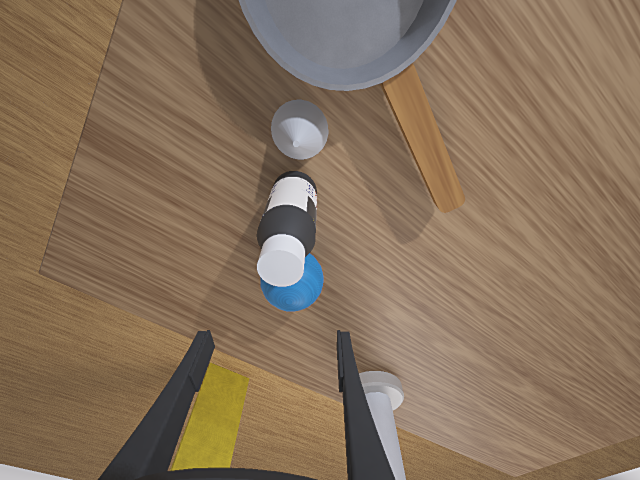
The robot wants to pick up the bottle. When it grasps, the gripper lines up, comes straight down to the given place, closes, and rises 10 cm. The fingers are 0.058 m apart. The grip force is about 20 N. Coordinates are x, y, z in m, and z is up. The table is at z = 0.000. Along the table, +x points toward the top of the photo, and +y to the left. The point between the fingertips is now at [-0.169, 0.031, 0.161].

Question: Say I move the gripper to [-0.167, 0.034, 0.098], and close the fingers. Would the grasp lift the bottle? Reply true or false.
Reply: true

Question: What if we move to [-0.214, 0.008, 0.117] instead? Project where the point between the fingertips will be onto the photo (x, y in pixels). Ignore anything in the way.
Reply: [323, 326]

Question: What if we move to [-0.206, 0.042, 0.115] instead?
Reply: [271, 316]

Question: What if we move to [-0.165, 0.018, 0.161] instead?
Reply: [302, 331]

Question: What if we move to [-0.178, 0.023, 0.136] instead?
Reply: [295, 311]
